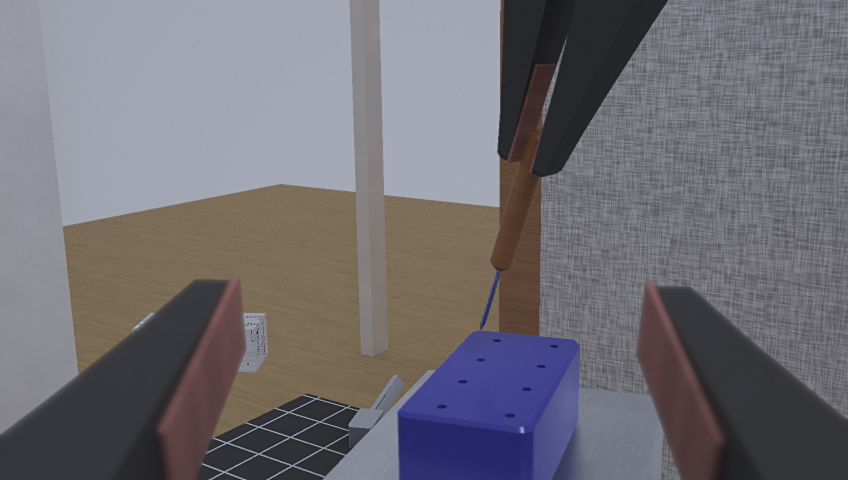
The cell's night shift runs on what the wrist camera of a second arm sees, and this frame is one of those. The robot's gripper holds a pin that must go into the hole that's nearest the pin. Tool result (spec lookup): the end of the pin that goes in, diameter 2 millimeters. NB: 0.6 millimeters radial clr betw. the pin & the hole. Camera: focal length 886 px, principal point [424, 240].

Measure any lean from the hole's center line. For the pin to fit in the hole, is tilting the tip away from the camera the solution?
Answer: No
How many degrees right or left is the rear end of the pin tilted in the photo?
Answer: 15.0° right.
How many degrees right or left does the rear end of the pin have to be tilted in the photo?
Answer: 15.0° left.
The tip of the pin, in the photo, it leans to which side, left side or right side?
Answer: left
